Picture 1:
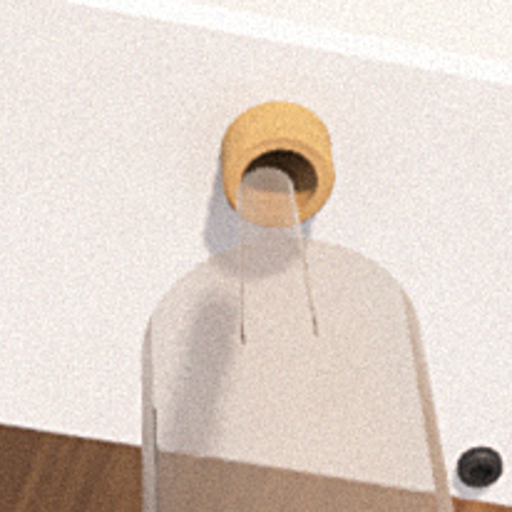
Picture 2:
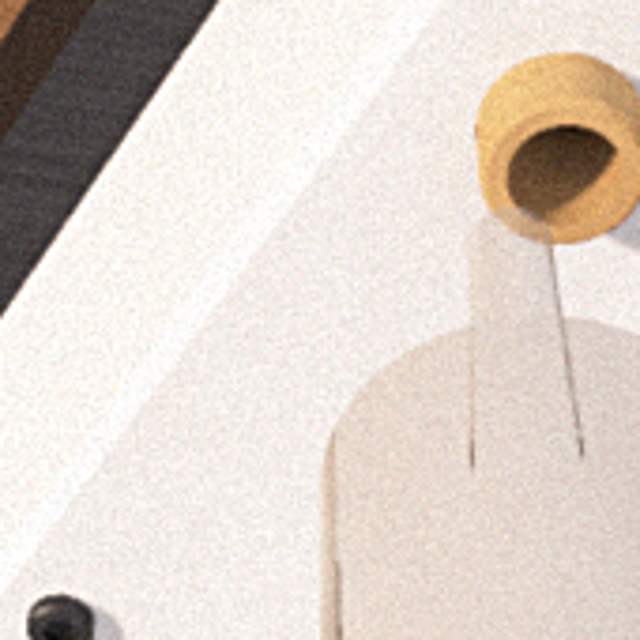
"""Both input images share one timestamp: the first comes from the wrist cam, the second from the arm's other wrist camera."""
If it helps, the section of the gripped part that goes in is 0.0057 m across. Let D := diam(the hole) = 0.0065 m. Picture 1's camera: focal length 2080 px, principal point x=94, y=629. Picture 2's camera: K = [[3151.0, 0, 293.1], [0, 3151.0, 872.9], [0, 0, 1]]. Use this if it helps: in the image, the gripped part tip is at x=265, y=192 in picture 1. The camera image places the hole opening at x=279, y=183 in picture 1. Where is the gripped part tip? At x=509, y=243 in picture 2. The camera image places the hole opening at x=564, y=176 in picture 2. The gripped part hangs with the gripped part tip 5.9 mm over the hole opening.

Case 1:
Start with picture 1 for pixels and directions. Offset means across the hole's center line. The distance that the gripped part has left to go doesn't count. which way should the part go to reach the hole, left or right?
right

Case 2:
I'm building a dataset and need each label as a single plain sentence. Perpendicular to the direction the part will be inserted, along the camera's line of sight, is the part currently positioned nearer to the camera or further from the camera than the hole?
It is positioned nearer to the camera.

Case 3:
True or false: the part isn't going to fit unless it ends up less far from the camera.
False
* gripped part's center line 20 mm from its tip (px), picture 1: x=280, y=343
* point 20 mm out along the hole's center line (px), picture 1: x=294, y=326
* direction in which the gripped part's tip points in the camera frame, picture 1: [0.01, -0.70, 0.71]
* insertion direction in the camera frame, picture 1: [0.01, -0.70, 0.71]
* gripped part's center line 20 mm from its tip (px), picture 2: x=528, y=471
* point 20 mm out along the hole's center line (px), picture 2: x=587, y=391
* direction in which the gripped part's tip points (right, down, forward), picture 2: [0.00, -0.70, 0.71]
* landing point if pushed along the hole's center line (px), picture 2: x=504, y=183
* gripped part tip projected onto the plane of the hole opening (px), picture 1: x=261, y=152
